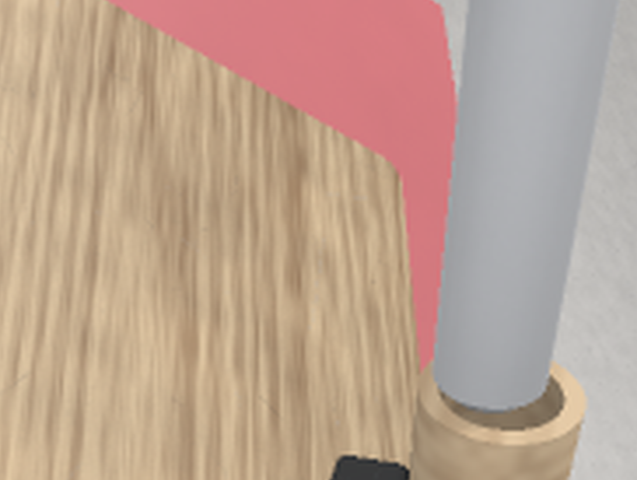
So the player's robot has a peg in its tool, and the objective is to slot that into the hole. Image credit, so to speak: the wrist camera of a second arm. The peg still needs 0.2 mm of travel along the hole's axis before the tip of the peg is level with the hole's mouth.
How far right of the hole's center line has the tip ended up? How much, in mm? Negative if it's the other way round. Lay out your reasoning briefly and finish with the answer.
Tip at (487, 389), hole at (501, 391)
Gap along the axis ≈ 0.2 mm
Pushed straight in, it lands at (487, 391)
Its miss has a component of 13.9 px left
Scale that way ≈ 9.11 px/mm
Offset = 13.9 / 9.11 = 1.5 mm
=> -1.5

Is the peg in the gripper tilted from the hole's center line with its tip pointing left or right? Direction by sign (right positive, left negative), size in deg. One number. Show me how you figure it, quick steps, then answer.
Tip at (487, 389)
30 mm back along its center line: (526, 115)
If it were straight, that would be at (530, 114)
The difference has a component of 3.3 px left
At about 11.13 px/mm, that's 3.3 / 11.13 = 0.3 mm
Its rear end leans asin(0.3 / 30) = 1° that way, so its tip points right
=> 1

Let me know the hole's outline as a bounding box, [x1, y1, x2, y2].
[438, 356, 564, 430]

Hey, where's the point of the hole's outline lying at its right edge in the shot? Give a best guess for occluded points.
(564, 401)

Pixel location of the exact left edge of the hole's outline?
(438, 382)

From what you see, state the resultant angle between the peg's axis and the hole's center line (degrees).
1

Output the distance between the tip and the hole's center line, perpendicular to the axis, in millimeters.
1.5
